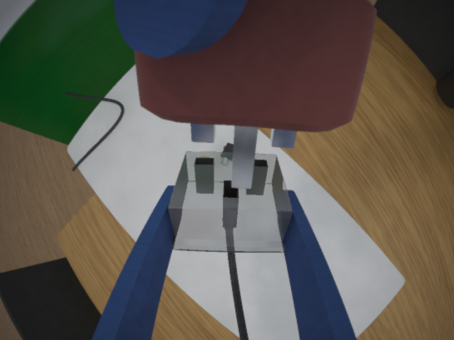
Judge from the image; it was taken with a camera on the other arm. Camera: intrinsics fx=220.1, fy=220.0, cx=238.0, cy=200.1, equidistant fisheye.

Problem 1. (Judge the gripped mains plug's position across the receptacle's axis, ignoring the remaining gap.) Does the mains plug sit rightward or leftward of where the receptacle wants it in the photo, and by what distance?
Rightward, 3.0 mm
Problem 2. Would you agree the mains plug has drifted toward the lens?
Yes
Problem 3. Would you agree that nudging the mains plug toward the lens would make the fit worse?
Yes
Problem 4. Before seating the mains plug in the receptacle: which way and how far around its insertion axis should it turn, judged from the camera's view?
counterclockwise 3°
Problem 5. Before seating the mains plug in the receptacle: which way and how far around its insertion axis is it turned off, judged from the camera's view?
clockwise 3°
